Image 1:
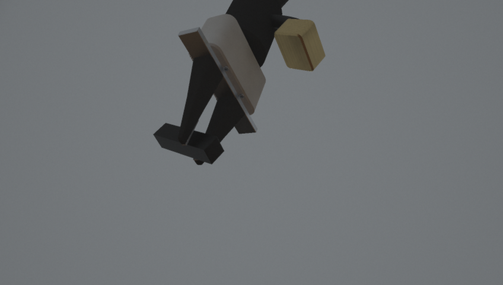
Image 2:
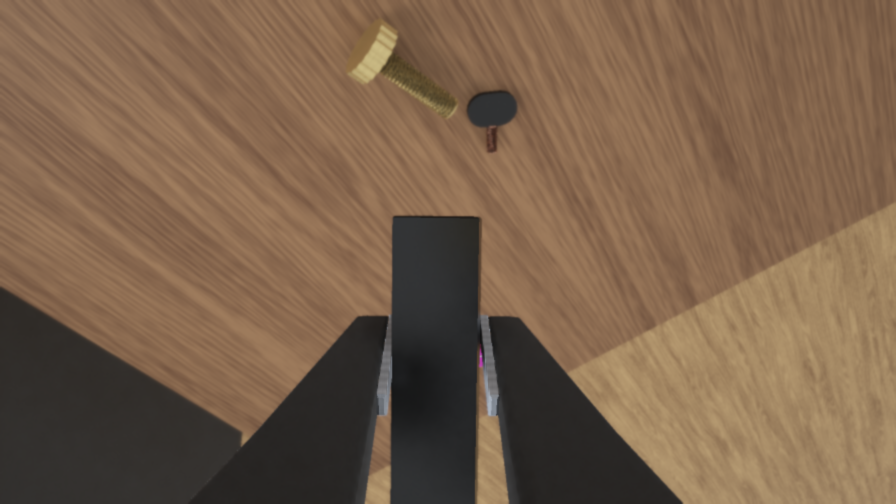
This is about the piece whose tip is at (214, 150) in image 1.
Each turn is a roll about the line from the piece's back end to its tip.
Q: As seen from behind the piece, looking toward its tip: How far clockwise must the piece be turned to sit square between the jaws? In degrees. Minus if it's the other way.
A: 5.9

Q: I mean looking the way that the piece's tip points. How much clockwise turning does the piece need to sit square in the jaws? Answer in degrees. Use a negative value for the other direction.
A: 5.9

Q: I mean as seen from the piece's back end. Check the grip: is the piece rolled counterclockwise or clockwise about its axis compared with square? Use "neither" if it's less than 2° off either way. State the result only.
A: Counterclockwise

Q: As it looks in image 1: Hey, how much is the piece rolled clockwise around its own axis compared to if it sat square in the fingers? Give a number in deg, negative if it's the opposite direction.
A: 5.9
